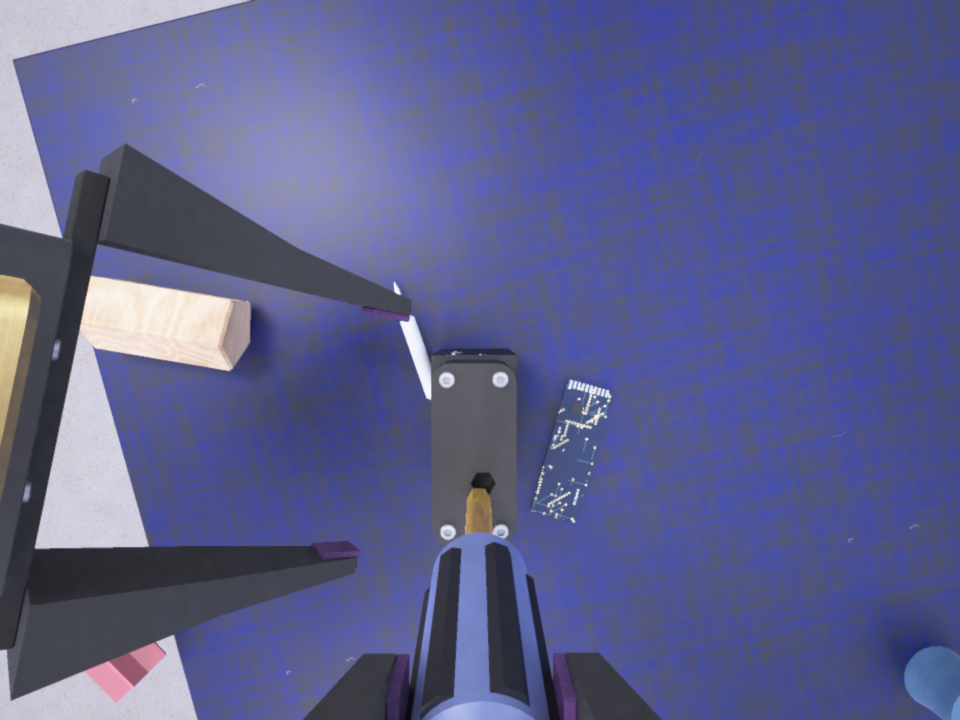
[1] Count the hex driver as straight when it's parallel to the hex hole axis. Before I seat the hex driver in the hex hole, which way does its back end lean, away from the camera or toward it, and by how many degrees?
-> Away from the camera, by 5 degrees.
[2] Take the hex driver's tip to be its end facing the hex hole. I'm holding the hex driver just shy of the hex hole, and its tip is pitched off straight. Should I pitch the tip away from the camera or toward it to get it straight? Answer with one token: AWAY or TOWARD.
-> AWAY
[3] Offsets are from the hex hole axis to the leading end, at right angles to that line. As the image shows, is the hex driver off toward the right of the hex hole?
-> No
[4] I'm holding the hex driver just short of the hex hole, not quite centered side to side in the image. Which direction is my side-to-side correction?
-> Rightward.
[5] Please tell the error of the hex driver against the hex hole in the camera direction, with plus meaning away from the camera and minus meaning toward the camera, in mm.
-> +4.2 mm
